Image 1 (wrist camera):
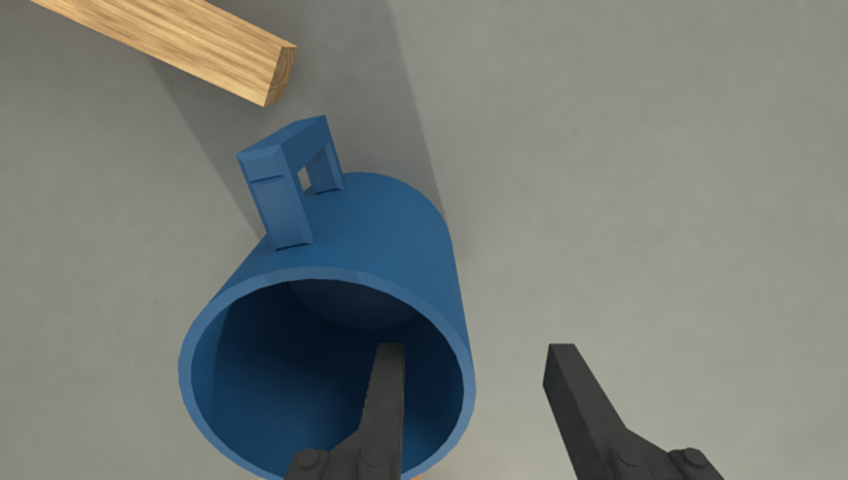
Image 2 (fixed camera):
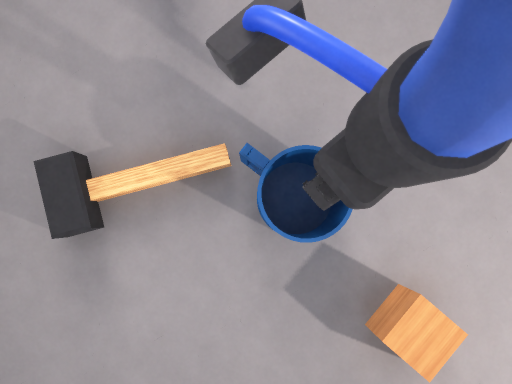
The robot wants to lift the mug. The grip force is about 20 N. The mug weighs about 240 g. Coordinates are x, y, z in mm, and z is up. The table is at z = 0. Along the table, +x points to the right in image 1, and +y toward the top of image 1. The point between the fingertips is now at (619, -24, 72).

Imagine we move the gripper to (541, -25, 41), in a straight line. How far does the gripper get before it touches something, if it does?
About 28 mm
